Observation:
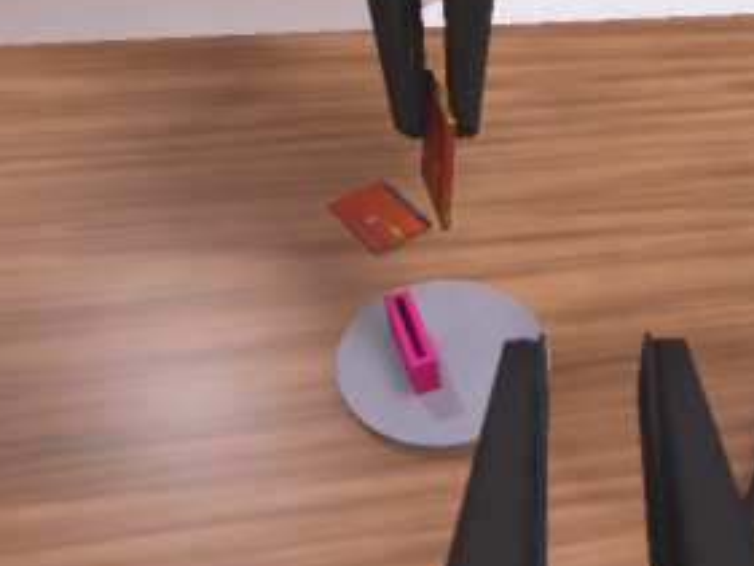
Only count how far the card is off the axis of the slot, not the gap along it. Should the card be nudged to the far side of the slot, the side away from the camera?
No
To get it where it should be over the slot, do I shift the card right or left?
left
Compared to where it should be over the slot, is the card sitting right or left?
right
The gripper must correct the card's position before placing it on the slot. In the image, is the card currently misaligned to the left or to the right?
To the right
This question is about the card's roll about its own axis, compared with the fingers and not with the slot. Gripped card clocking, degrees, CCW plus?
+21°
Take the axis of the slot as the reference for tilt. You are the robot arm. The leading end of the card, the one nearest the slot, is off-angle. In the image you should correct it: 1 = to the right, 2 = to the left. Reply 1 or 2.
1
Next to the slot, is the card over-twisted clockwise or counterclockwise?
clockwise
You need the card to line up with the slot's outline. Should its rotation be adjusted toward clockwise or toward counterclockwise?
It should be adjusted toward counterclockwise.
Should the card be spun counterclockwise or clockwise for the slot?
Counterclockwise
